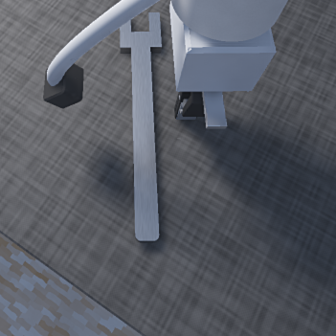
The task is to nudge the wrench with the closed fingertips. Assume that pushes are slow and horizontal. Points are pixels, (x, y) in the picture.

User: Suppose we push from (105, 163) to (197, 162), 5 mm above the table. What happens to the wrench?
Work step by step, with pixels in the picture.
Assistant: In the picture, it goes mostly right.
The center of mass is at (142, 102).
The push's line passes below the center of mass.
Pushing right, below the center of mass, turns it counterclockwise.
Answer: It slides, and turns counterclockwise by about 30° (seen from above).
